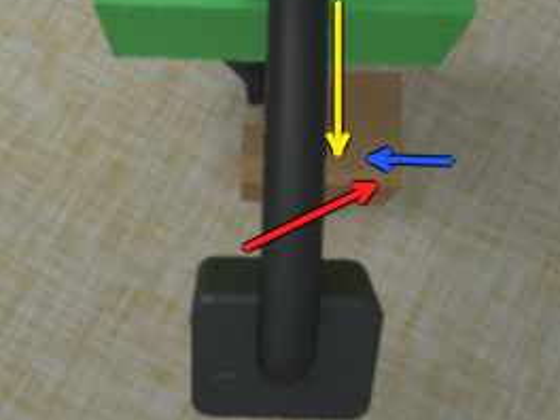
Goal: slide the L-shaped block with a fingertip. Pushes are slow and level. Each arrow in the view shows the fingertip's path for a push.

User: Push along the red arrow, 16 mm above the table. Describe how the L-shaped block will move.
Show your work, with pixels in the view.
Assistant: The push goes from (245, 247) to (373, 186).
In the view, it goes mostly right.
The center of mass is at (330, 151).
The push's line passes below the center of mass.
Pushing right, below the center of mass, turns it counterclockwise.
Answer: It slides, and turns counterclockwise by about 10° (seen from above).
